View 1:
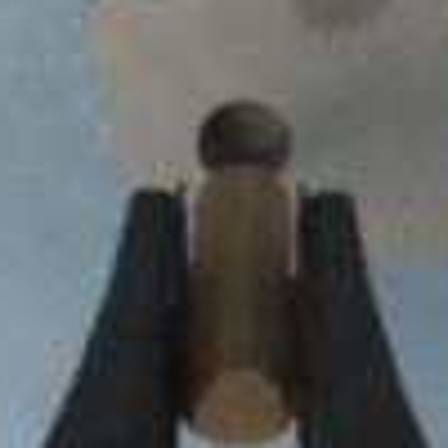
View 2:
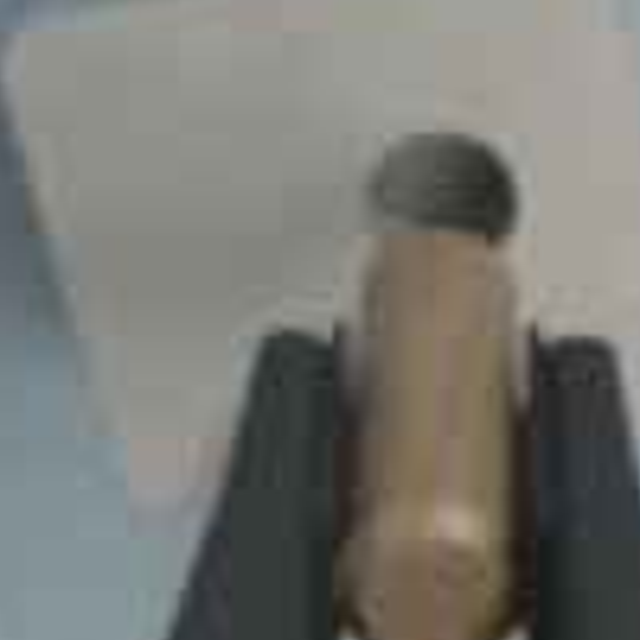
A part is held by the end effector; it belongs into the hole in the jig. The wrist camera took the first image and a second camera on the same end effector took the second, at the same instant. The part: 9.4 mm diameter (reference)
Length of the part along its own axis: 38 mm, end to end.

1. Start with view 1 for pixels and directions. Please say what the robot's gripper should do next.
It's lined up and straight, so slide it straight in.
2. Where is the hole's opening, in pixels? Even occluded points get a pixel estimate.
(244, 145)
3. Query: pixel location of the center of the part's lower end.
(242, 204)
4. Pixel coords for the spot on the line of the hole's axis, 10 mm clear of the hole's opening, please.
(243, 182)
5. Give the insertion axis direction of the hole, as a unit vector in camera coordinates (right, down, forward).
[0.02, -0.44, 0.90]
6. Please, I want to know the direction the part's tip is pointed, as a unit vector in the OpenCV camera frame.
[0.02, -0.44, 0.90]
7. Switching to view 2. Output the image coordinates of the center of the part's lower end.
(438, 292)
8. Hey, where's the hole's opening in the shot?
(440, 204)
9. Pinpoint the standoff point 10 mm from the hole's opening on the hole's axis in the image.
(439, 262)
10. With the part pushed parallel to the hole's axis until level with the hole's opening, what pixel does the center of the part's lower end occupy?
(440, 203)
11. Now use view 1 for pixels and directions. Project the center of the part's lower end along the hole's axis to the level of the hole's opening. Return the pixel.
(244, 145)
